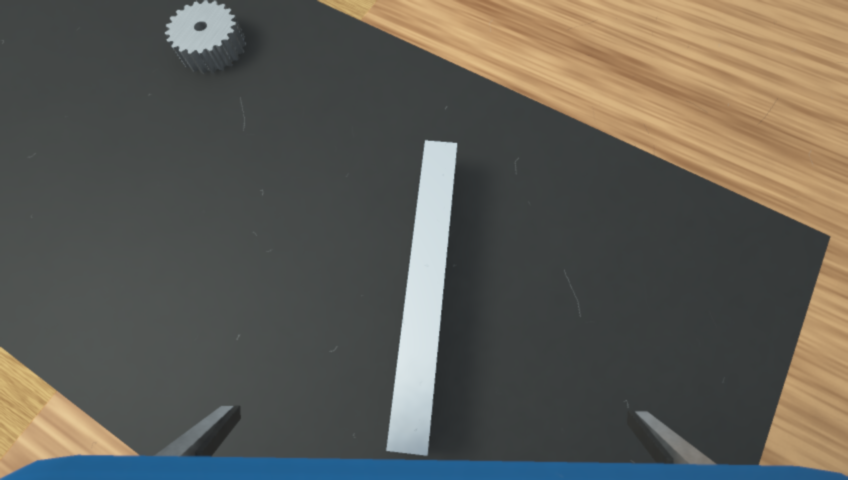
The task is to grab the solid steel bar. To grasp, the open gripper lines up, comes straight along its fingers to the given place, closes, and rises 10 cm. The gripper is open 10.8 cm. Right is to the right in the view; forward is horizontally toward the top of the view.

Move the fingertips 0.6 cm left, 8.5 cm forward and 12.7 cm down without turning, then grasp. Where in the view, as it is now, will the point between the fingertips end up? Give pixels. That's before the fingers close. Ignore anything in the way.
[421, 267]

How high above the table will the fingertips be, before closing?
2.3 cm

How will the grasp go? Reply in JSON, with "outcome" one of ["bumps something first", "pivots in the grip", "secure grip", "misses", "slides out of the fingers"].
{"outcome": "secure grip"}

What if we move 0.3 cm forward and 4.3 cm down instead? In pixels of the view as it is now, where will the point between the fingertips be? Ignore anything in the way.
[432, 408]

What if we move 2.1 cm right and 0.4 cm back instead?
[507, 429]

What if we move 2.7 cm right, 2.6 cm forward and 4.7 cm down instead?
[501, 347]

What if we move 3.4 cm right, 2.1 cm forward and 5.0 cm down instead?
[518, 359]

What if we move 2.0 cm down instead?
[432, 415]

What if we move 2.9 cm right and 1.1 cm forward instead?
[534, 374]
